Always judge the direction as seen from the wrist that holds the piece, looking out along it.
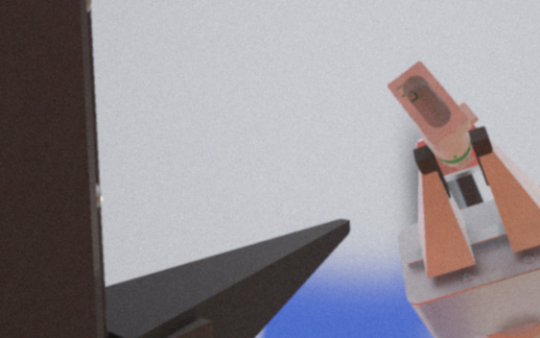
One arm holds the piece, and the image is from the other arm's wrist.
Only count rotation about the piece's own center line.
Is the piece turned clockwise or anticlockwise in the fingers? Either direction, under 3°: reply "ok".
Clockwise
